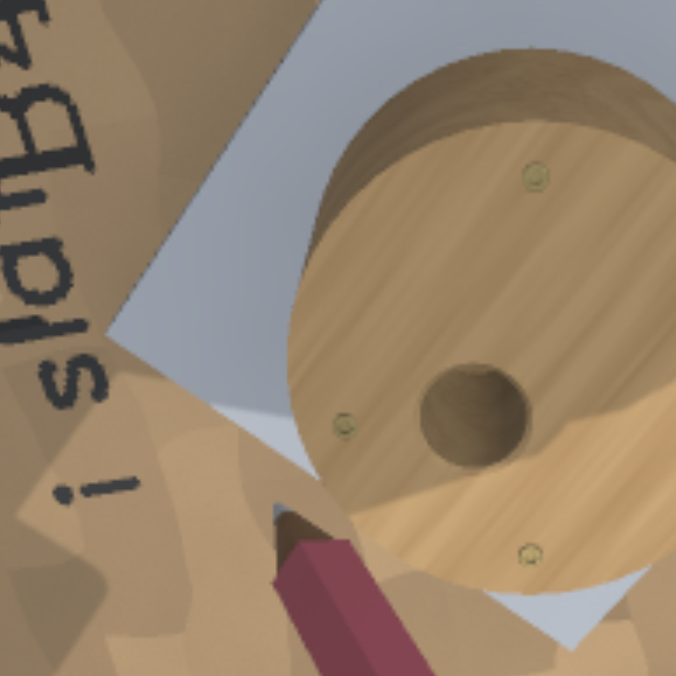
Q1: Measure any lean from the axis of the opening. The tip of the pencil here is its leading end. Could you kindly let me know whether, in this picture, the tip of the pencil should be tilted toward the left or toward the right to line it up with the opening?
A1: The tip should be tilted toward the right.
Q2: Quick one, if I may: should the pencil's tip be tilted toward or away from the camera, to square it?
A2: Toward
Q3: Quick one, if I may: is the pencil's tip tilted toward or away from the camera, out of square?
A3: Away
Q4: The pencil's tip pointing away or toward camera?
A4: away
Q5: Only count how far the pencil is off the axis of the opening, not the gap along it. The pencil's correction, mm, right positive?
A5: 24.6 mm
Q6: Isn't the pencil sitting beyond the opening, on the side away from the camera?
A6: No
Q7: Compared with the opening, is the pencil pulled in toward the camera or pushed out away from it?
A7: Pulled in
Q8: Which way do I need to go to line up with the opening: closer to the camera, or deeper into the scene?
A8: Deeper into the scene.
